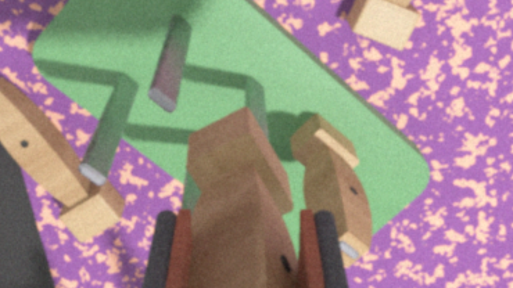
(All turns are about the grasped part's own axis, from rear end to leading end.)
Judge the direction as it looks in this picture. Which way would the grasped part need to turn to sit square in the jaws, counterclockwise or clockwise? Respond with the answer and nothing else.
clockwise
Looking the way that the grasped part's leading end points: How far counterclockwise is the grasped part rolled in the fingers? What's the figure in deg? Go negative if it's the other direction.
+28.3
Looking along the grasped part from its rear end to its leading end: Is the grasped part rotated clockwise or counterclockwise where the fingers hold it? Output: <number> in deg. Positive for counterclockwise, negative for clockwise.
+28.3
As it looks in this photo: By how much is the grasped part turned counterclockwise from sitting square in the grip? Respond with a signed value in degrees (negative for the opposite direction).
+28.3
